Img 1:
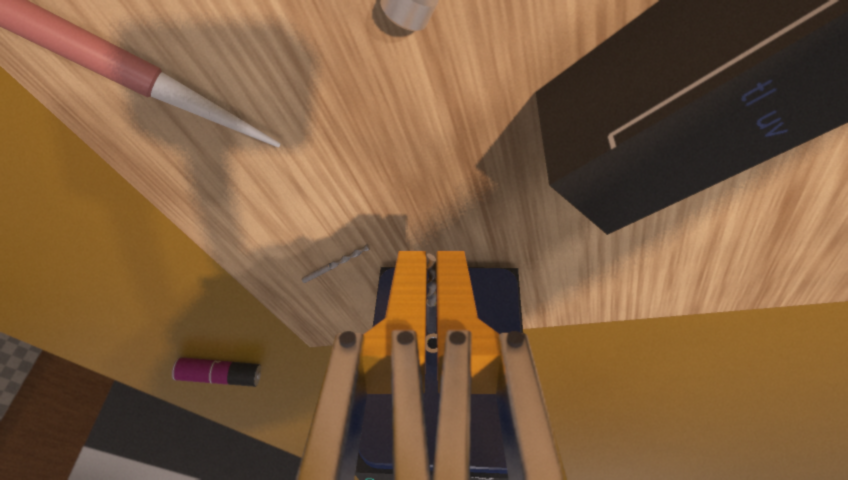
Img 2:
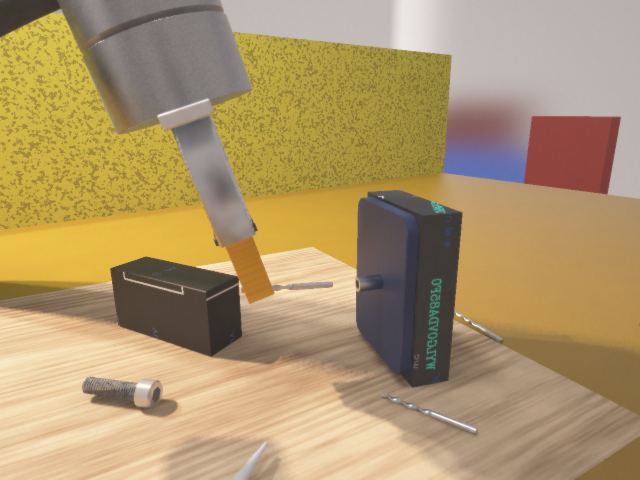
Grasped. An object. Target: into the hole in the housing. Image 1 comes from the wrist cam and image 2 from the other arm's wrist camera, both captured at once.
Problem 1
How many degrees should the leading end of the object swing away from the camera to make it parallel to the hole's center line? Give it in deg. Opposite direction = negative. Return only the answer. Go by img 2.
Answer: 1.9
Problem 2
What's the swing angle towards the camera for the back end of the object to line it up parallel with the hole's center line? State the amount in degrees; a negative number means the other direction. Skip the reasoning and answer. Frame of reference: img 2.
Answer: 1.9
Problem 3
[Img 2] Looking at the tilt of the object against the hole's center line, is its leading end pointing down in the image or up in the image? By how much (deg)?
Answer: Down, 3.1°
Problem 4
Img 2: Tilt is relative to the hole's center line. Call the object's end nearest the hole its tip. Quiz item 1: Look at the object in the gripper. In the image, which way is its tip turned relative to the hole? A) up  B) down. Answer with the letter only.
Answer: B
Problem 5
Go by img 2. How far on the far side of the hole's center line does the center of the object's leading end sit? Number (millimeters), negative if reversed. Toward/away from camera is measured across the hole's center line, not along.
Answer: -0.7
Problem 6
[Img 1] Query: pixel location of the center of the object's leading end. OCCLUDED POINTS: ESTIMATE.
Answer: (431,329)
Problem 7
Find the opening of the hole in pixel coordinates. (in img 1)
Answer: (433,342)
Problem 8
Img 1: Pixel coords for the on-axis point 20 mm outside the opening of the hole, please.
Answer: (431,321)
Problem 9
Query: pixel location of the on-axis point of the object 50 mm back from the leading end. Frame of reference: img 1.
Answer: (431,266)
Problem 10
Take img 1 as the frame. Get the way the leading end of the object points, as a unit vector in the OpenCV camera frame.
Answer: [0.00, 0.58, 0.82]
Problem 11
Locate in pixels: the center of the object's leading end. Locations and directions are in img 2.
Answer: (332,284)
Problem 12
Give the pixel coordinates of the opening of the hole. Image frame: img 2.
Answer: (357,284)
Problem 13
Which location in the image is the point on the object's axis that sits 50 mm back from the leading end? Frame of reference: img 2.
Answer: (250,289)
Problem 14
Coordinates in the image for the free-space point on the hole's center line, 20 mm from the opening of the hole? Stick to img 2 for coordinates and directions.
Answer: (327,288)
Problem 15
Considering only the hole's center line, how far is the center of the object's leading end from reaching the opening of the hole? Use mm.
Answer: 16.7 mm
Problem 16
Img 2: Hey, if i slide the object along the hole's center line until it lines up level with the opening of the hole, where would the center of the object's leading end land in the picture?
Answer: (357,281)
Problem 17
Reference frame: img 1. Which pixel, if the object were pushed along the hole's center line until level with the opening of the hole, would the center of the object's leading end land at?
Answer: (433,347)
